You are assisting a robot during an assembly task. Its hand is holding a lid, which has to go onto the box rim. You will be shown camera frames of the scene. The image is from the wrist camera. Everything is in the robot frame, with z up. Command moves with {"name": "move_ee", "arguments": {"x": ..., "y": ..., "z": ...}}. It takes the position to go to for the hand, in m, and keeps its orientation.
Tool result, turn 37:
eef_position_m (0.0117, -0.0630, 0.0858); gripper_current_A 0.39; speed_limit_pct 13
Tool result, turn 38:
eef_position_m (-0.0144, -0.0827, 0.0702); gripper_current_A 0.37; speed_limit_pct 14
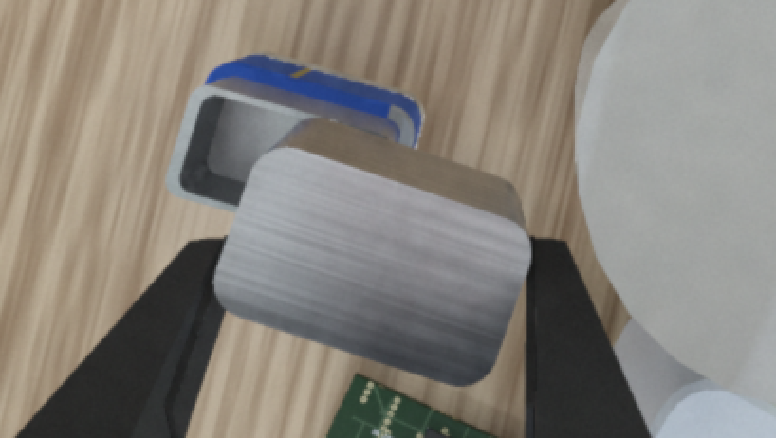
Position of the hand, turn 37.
(0.0117, -0.0630, 0.0858)
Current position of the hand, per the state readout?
(-0.0144, -0.0827, 0.0702)
